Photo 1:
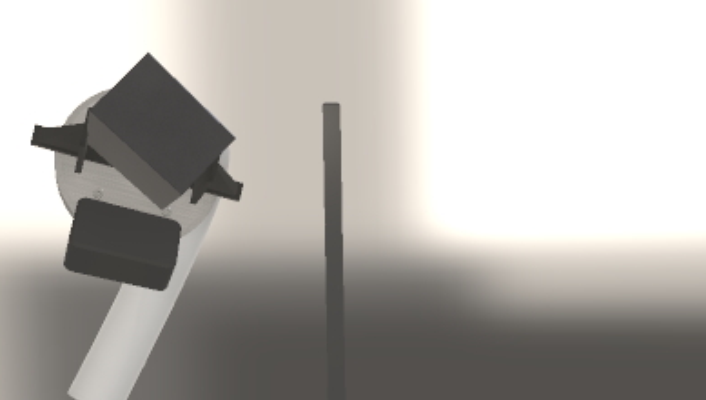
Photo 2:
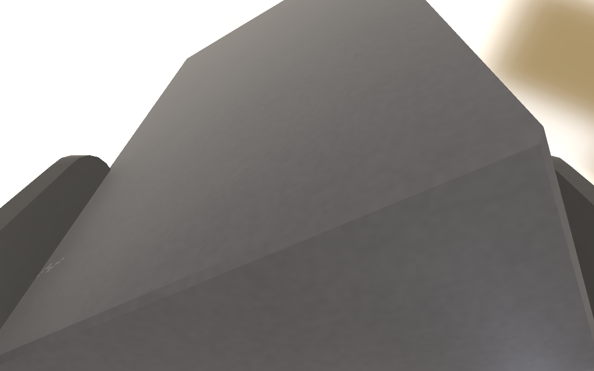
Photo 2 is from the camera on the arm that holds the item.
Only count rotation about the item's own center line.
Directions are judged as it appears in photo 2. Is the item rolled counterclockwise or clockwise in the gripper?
Counterclockwise

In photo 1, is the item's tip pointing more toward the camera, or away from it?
Toward

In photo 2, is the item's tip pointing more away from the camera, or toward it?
Away

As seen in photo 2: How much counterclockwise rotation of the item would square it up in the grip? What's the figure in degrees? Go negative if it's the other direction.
-29

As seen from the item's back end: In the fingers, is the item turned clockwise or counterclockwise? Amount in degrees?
Counterclockwise, 29°
